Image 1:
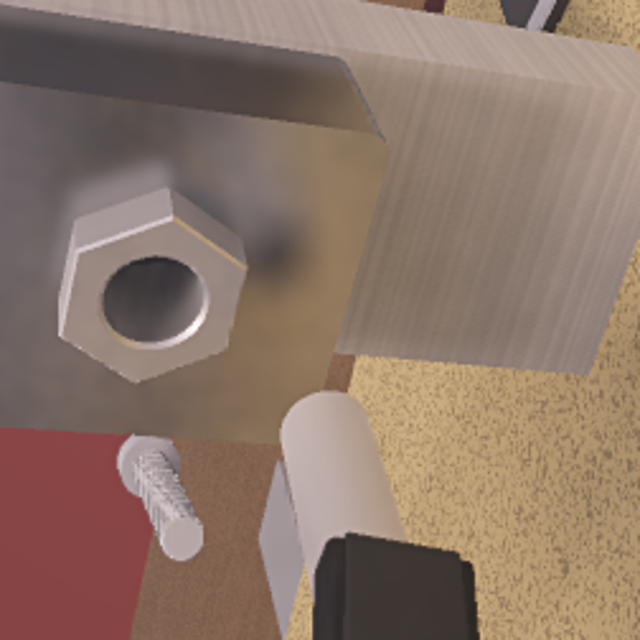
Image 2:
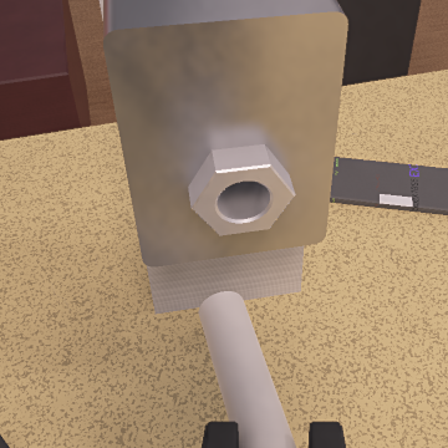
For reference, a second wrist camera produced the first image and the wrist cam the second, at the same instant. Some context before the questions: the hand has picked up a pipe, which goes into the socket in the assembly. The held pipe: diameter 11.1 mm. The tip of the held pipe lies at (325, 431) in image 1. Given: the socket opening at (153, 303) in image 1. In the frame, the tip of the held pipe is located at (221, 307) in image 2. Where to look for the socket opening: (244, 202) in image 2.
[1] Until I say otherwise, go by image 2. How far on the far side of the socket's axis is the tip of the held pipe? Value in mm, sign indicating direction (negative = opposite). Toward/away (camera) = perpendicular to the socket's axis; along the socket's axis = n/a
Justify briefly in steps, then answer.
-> Image 2: tip at (221, 307), socket at (244, 202)
Image 1: tip at (325, 431), socket at (153, 303)
Let g be the gap along the axis, d the offset away from image 2's camera, and s the offset to the right in image 2
s ≈ -10.0 mm
In image 2 it looks 23.2 mm out along the axis: 0.72 g + 0.69 d + 0.03 s = 23.2
In image 1 it looks 18.9 mm across the axis (right is positive): 0.98 d + 0.19 s = 18.9
Solving: g = 12.3 mm, d = 21.2 mm
Final answer: 21.2
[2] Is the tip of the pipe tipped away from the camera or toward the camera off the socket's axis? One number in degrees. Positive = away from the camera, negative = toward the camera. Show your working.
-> If it were straight, the pipe would be seen about 55° from end-on
It's seen about 51° from end-on
Its back end leans 55 - 51 = 4° toward the camera, so its tip points away from the camera
Final answer: 4
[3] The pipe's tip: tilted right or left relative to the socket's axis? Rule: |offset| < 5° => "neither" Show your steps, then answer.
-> Tip at (221, 307)
30 mm back along its center line: (257, 419)
If it were straight, that would be at (240, 428)
The difference has a component of 18.1 px right
At about 4.94 px/mm, that's 18.1 / 4.94 = 3.7 mm
Its back end leans asin(3.7 / 30) = 7° that way, so its tip points left
Final answer: Left
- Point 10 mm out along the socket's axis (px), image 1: (159, 351)
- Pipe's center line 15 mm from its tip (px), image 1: (344, 505)
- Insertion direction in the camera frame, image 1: [-0.21, -0.37, 0.90]
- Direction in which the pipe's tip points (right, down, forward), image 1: [-0.17, -0.25, 0.95]
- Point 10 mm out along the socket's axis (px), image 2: (251, 234)
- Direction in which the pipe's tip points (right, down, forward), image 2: [-0.31, -0.57, 0.76]
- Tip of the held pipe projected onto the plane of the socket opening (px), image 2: (214, 267)
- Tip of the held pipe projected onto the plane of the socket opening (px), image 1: (308, 369)
